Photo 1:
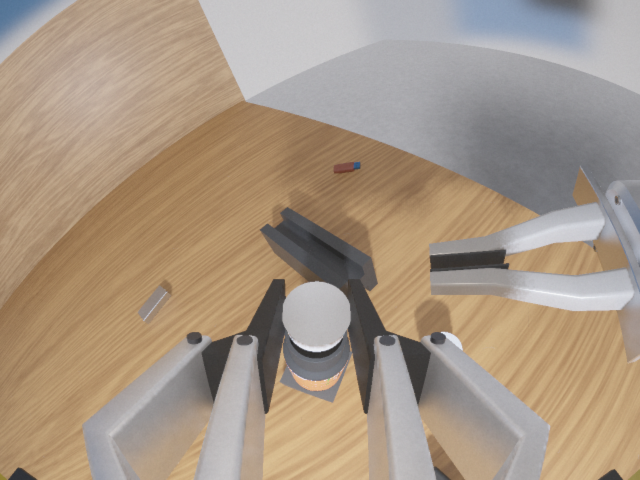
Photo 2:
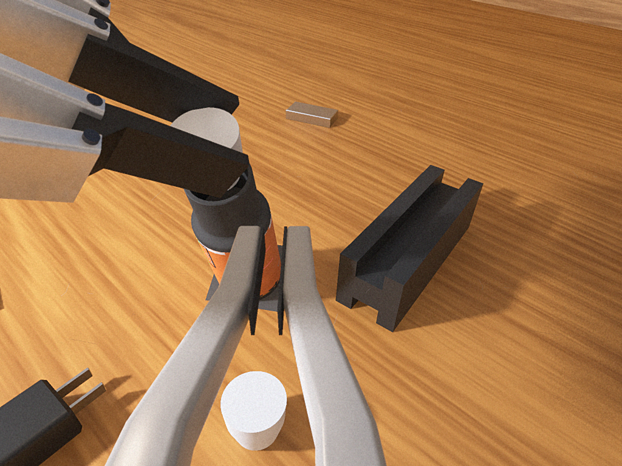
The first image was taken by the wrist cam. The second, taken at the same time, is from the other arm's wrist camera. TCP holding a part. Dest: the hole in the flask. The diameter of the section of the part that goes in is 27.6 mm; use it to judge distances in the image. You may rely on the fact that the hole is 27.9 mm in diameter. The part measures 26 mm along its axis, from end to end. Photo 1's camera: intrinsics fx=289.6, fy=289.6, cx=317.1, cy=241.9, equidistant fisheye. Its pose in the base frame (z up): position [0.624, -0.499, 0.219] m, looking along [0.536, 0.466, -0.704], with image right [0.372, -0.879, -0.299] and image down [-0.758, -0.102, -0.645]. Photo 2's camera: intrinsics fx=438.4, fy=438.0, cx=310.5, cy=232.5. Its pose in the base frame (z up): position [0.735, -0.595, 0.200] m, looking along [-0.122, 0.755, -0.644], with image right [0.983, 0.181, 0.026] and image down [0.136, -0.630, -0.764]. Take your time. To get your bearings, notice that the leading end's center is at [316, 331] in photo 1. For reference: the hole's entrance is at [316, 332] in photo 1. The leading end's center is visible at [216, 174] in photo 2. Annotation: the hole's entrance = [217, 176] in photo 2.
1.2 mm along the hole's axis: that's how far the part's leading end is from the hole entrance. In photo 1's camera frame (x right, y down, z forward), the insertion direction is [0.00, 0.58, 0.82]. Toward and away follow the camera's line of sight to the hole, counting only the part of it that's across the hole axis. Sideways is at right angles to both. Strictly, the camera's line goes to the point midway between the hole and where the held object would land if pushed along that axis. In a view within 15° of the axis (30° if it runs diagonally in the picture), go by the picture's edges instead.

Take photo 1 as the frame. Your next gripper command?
It's lined up and straight, so push it straight in.
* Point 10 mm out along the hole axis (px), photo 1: [316, 325]
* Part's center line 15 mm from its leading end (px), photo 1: [316, 321]
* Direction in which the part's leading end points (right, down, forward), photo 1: [-0.01, 0.58, 0.82]
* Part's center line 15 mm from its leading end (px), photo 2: [209, 152]
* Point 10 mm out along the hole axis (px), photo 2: [212, 161]
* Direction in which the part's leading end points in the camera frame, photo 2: [0.03, 0.52, 0.86]
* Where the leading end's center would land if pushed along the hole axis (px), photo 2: [217, 176]
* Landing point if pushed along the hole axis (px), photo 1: [316, 332]
